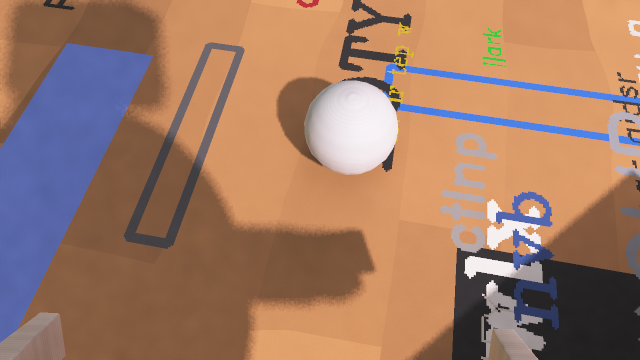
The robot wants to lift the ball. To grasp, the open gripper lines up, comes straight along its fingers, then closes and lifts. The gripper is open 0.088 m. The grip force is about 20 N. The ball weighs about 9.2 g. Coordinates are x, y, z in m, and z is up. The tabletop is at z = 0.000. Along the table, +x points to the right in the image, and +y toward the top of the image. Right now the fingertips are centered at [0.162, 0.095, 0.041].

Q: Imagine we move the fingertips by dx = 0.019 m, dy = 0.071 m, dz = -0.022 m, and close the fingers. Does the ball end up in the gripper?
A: Yes.

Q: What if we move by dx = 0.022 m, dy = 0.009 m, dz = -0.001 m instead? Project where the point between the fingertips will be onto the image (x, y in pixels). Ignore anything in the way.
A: [379, 302]
